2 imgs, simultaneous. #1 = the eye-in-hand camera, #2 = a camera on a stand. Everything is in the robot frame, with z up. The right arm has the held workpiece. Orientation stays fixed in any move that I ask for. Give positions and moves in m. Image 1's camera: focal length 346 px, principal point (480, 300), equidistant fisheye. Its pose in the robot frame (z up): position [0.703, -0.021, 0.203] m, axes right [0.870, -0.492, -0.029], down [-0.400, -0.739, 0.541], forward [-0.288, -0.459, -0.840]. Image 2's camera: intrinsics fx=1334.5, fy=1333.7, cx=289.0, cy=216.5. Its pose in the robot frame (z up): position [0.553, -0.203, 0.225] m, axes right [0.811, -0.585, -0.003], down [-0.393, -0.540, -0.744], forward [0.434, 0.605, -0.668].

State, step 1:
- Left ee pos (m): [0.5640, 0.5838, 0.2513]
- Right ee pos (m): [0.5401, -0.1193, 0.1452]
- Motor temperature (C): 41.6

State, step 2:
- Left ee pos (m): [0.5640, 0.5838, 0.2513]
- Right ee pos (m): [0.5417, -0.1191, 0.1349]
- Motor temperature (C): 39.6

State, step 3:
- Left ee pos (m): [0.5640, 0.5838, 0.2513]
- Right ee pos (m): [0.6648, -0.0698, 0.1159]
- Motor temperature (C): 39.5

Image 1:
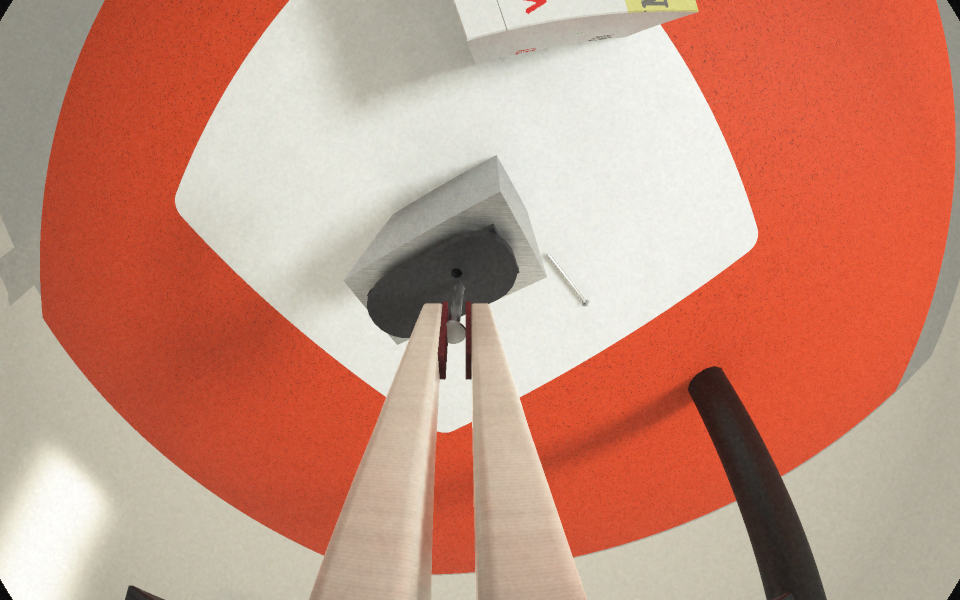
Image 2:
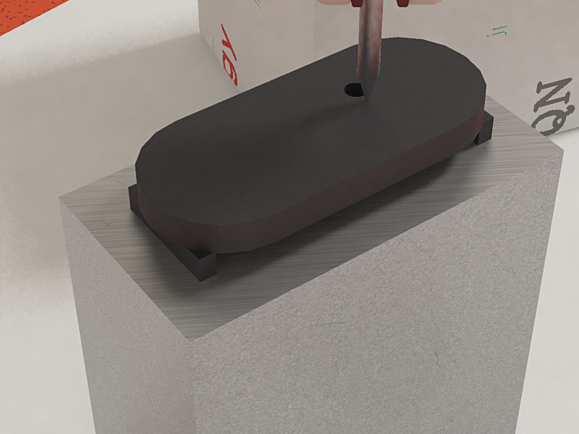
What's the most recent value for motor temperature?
39.5 C
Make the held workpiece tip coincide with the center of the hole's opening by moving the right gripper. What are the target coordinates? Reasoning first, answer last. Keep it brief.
Now at [0.6648, -0.0698, 0.1159]
Move by [0.0003, 0.0033, -0.0001]
x: 0.6648 + 0.0003 = 0.6651
y: -0.0698 + 0.0033 = -0.0665
z: 0.1159 - 0.0001 = 0.1158
So: [0.6651, -0.0665, 0.1158]
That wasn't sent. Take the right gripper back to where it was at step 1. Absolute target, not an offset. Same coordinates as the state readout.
[0.5401, -0.1193, 0.1452]
